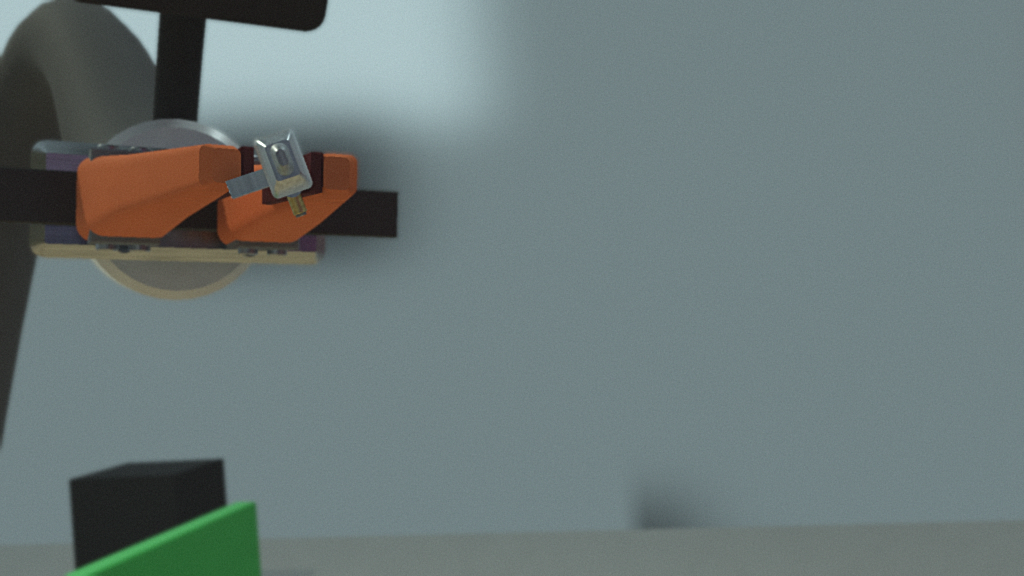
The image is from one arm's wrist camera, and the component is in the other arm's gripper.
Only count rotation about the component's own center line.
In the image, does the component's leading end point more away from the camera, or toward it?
toward

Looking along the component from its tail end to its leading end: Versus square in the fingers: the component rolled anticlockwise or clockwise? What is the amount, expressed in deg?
22° clockwise

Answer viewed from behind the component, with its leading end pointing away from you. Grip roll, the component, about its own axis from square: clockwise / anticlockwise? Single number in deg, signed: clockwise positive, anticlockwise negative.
22
